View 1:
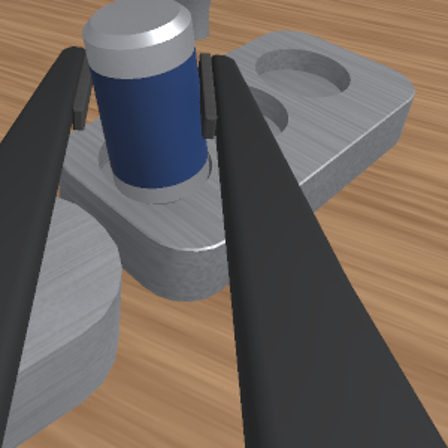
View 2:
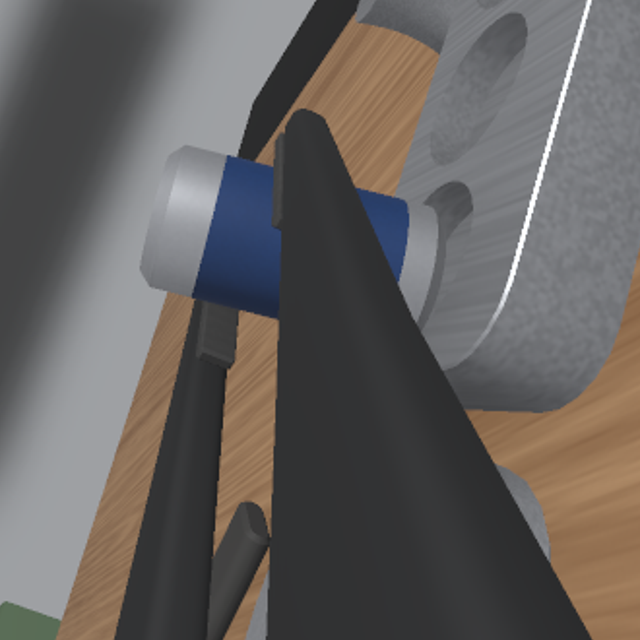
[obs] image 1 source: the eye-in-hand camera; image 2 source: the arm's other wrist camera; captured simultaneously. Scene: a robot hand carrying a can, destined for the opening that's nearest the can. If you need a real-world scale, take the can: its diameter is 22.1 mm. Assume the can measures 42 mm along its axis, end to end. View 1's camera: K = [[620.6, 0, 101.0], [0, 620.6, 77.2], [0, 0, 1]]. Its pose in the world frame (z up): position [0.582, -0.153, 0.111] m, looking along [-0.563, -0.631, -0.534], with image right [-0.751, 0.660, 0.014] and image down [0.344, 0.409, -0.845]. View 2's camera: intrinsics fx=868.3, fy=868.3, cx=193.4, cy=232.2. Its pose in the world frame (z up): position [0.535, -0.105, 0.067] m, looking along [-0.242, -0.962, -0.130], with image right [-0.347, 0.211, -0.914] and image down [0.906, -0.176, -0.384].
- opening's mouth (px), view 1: (154, 159)
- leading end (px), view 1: (162, 177)
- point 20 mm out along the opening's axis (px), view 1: (160, 91)
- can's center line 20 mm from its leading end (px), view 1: (149, 105)
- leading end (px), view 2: (423, 280)
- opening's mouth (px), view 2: (422, 260)
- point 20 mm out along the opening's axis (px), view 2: (310, 212)
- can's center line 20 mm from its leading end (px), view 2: (294, 248)
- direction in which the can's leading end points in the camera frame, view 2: [0.97, 0.25, 0.00]
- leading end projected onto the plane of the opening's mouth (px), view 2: (434, 285)
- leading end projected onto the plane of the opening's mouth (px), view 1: (161, 183)
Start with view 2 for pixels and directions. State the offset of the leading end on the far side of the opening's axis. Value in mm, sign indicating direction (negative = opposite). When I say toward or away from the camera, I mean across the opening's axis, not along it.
-9
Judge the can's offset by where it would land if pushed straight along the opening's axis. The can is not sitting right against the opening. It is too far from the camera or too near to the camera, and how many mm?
Too near to the camera, by 9 mm.
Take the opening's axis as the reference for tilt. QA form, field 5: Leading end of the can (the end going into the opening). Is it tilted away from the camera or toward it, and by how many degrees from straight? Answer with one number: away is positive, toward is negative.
-7°
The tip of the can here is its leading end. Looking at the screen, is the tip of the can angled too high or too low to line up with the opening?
Too high
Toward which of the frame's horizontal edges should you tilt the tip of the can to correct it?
Toward the bottom edge
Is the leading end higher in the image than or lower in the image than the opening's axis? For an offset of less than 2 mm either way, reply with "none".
lower
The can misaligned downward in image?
Yes
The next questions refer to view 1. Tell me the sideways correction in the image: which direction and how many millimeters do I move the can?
Left, 2 mm
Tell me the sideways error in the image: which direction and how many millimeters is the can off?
Right, 2 mm
